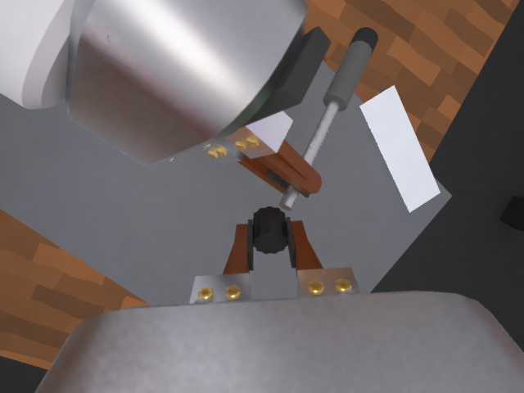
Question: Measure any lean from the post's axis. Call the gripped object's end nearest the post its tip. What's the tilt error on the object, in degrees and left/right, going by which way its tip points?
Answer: 22° left

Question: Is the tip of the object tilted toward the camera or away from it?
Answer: away

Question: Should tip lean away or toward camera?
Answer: toward

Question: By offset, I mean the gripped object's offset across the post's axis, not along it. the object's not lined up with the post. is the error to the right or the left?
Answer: to the left

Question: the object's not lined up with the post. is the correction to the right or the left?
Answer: to the right

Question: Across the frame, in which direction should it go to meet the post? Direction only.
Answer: right
